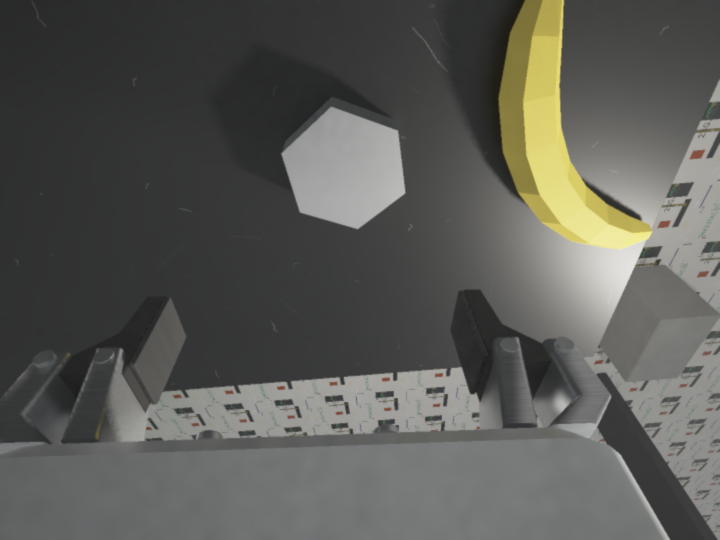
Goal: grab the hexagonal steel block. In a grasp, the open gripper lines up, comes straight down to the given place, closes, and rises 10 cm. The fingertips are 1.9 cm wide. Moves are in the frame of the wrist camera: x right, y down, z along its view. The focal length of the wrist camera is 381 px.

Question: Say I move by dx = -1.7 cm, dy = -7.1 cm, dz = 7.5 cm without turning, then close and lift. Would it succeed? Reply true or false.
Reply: false
